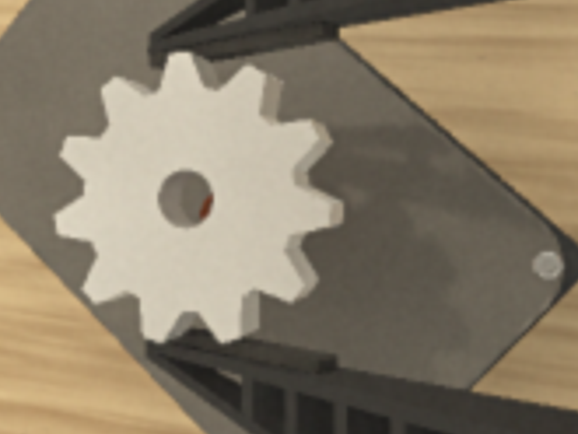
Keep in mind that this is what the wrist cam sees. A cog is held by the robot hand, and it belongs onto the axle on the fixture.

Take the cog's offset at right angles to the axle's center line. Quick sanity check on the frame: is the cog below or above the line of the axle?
Above
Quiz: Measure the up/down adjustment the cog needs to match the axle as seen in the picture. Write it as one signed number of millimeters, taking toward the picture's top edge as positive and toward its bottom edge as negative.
-2.5 mm
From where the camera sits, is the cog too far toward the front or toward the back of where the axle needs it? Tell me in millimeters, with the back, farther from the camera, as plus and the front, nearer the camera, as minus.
+1.6 mm
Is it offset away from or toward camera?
Away
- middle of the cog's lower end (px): (206, 198)
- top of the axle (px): (217, 213)
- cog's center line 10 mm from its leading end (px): (186, 199)
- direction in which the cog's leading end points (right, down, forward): [0.33, 0.01, 0.94]
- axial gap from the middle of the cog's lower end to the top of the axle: 0.8 mm
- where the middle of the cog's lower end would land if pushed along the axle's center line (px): (208, 198)
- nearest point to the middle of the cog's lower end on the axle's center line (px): (216, 213)
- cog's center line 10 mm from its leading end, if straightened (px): (186, 199)
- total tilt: 0°
